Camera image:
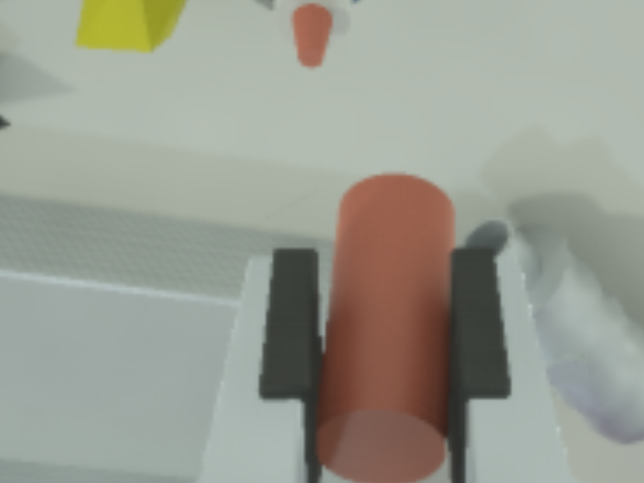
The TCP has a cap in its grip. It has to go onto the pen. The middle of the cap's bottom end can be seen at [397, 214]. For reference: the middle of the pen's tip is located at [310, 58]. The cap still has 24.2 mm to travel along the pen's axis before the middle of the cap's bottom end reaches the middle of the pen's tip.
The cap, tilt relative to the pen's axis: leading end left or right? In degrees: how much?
4° right
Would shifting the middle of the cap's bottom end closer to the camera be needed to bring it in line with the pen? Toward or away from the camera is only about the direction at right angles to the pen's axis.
Yes
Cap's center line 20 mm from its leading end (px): [388, 337]
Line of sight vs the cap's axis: 45°
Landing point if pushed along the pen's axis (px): [395, 80]
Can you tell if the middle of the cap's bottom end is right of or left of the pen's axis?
Right
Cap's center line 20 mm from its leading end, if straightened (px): [398, 342]
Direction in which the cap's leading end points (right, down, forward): [0.03, -0.79, 0.61]
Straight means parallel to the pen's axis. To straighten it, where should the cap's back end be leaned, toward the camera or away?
It should be leaned away from the camera.
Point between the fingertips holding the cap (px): [384, 334]
